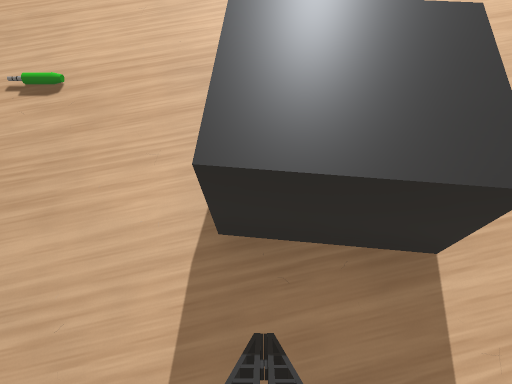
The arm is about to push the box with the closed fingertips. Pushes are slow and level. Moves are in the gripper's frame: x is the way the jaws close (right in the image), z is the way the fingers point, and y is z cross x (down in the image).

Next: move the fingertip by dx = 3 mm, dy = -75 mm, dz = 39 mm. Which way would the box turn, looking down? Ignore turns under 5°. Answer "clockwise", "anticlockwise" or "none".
clockwise

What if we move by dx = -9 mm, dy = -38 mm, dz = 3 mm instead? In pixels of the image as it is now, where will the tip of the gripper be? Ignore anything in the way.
(245, 258)

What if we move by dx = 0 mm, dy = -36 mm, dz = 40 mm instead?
(263, 247)
